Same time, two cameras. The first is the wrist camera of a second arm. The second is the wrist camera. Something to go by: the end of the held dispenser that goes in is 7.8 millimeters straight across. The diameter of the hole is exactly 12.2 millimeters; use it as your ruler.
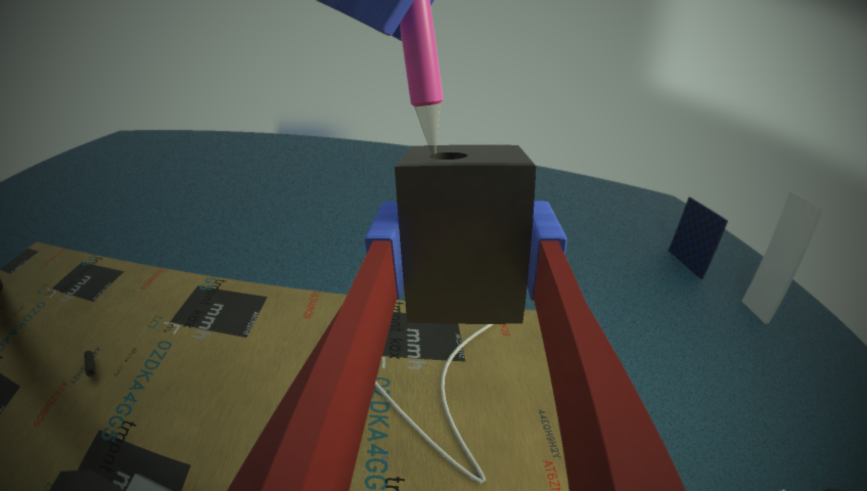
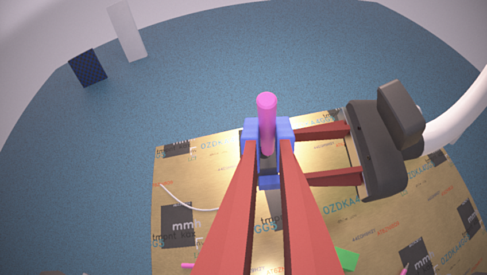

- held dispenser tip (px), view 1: (433, 153)
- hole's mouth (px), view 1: (448, 155)
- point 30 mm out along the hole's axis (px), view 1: (445, 59)
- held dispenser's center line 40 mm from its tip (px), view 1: (416, 24)
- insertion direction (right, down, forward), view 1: [0.04, 0.91, 0.41]
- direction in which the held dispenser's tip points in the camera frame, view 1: [0.13, 0.91, 0.40]
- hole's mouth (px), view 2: (264, 152)
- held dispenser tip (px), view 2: (267, 156)
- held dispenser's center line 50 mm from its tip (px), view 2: (267, 131)
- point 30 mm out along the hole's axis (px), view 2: (263, 135)
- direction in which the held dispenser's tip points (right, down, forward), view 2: [0.12, 0.40, 0.91]
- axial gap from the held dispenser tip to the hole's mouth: 1 mm
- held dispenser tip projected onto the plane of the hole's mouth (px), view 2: (267, 156)
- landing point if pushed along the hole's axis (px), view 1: (433, 157)
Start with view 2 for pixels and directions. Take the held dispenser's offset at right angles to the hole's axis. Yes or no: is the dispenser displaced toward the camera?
Yes
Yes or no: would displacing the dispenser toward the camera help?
No
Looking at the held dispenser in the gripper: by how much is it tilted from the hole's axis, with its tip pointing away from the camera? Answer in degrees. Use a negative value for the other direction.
5
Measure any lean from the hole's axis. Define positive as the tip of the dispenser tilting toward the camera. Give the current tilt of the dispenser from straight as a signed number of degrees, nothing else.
-5
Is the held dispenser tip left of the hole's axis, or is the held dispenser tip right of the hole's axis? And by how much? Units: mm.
right, 3 mm
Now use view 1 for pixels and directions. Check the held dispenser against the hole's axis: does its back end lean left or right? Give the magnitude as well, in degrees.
left, 5°
